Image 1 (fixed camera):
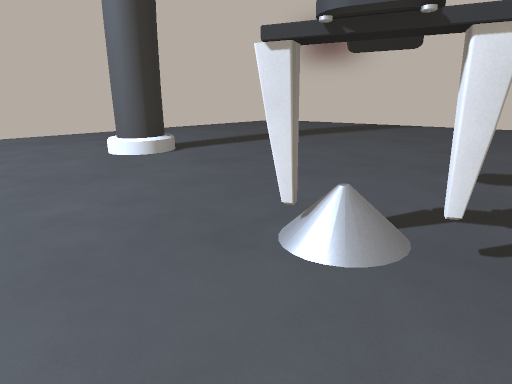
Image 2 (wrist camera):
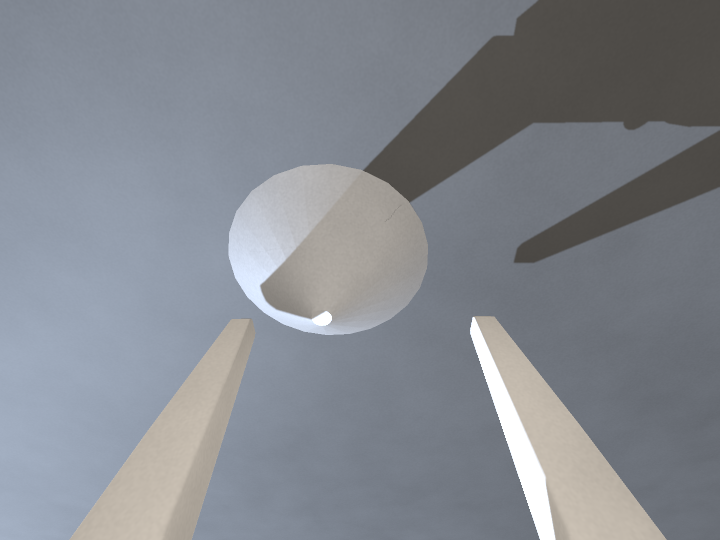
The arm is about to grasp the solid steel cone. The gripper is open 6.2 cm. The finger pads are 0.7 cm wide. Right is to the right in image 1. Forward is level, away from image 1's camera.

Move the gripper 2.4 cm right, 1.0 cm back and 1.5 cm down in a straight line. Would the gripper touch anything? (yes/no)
yes
